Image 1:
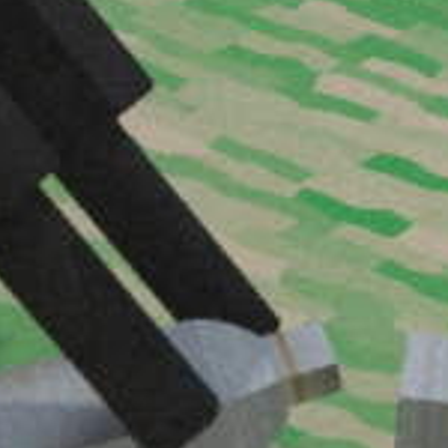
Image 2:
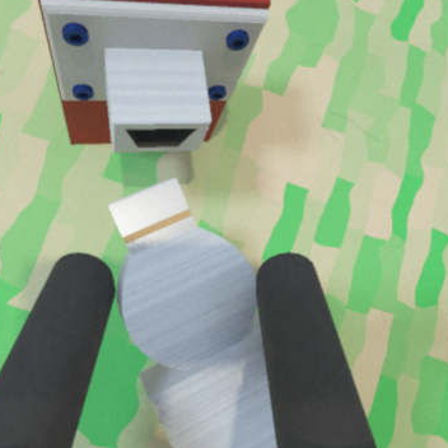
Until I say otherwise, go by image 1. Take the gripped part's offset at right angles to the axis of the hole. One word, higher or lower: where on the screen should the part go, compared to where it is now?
lower
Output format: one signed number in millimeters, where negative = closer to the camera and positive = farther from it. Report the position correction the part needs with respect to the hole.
-3.9
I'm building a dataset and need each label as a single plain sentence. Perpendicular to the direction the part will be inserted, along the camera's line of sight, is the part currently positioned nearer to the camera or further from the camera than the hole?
It is positioned further from the camera.
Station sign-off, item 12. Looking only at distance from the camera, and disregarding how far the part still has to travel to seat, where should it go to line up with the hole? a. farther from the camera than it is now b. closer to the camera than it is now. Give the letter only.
b
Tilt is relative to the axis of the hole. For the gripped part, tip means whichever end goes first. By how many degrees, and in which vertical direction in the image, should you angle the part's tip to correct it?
23° down
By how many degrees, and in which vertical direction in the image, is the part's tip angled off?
23° up
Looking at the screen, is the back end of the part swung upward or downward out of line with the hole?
downward
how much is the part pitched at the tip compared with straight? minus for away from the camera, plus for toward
-8°
